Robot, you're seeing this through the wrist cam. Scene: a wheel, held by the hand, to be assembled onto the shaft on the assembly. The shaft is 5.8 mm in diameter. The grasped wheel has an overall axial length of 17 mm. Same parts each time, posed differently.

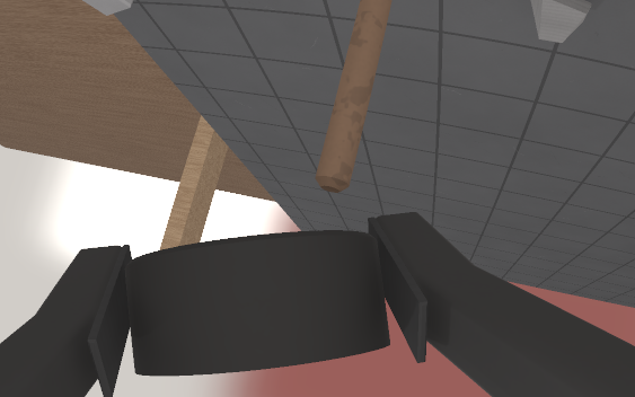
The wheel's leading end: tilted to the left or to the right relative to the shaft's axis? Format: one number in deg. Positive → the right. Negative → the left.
-21.7
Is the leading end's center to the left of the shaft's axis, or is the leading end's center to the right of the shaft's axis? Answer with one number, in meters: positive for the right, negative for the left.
-0.010
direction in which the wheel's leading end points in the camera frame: [-0.12, -0.98, 0.18]

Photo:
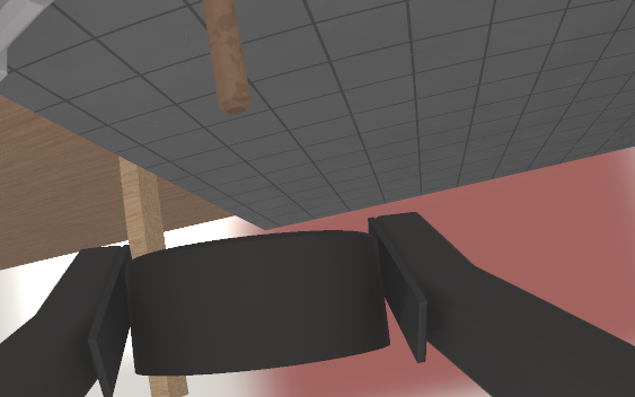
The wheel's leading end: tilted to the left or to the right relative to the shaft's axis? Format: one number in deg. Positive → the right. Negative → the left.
3.2
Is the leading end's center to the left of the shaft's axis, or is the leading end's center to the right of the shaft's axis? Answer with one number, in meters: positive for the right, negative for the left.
-0.002
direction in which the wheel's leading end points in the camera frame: [-0.12, -0.98, 0.18]

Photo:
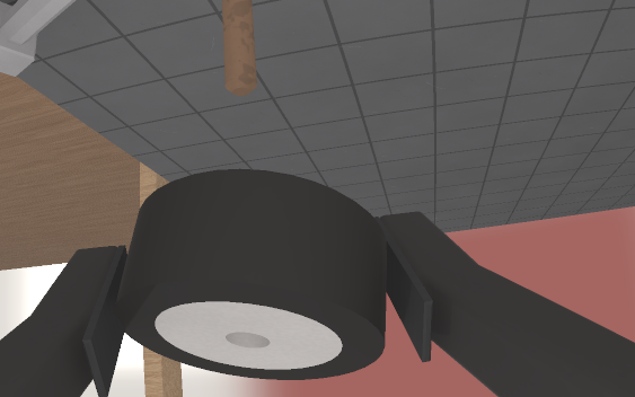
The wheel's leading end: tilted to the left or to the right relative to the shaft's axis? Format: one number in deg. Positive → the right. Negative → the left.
10.1
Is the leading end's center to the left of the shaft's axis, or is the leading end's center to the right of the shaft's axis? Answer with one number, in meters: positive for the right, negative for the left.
0.002
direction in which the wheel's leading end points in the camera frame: [0.11, -0.84, 0.53]
